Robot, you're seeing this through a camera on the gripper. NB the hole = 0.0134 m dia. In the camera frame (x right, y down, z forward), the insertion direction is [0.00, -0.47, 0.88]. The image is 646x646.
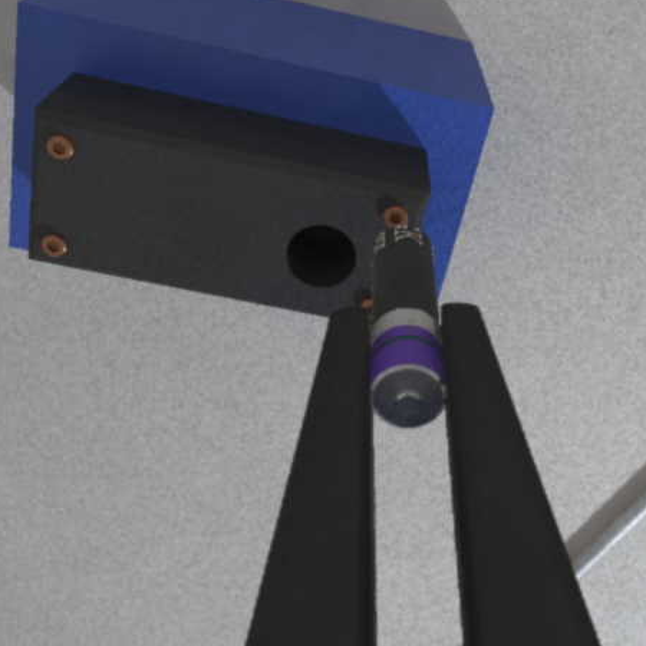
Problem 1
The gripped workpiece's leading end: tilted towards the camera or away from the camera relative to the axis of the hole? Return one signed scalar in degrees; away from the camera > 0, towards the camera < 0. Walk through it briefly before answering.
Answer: If it were straight, the gripped workpiece would be seen about 27° from end-on
It's seen about 27° from end-on
Its rear end leans 27 - 27 = 0°
Answer: 0
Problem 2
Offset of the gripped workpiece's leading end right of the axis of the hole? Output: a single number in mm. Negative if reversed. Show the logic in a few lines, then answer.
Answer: Leading end at (402, 250), hole at (321, 256)
Gap along the axis ≈ 10.4 mm
Pushed straight in, it lands at (402, 225)
Its miss has a component of 79.1 px right
Scale that way ≈ 5.33 px/mm
Offset = 79.1 / 5.33 = 14.8 mm
Answer: 14.8
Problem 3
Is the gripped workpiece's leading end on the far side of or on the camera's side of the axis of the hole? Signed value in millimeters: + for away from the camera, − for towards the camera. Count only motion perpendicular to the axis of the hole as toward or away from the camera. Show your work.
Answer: Leading end at (402, 250), hole at (321, 256)
Gap along the axis ≈ 10.4 mm
Pushed straight in, it lands at (402, 225)
Its miss has a component of 35.8 px towards the camera
Scale that way ≈ 4.78 px/mm
Offset = 35.8 / 4.78 = 7.5 mm
Answer: -7.5
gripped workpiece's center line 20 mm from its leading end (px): (405, 308)
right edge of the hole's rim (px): (356, 258)
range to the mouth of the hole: 17.2 cm
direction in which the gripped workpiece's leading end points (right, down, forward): [0.00, -0.47, 0.88]
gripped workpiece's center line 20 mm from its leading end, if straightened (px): (405, 308)
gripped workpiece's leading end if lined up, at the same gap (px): (317, 283)
